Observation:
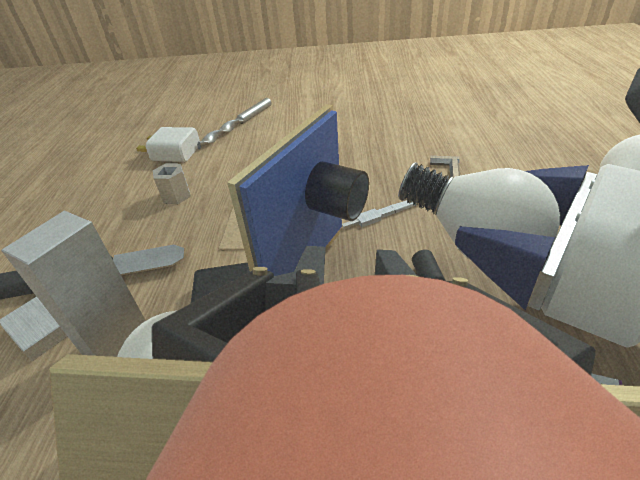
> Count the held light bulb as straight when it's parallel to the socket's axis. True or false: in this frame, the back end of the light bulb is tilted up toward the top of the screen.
False
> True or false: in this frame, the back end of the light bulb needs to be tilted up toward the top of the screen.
True
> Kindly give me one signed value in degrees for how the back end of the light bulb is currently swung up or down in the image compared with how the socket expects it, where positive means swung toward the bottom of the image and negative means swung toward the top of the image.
+9°
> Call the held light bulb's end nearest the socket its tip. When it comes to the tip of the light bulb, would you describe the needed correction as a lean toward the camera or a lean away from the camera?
Away
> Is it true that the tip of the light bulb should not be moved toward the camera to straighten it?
Yes
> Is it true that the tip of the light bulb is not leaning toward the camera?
No
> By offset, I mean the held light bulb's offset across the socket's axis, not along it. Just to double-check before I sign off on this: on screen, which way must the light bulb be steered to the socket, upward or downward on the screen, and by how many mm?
Downward, 16.7 mm
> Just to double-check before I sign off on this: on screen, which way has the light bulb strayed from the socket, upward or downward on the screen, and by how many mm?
Upward, 16.7 mm
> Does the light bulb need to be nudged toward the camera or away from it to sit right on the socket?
Toward it
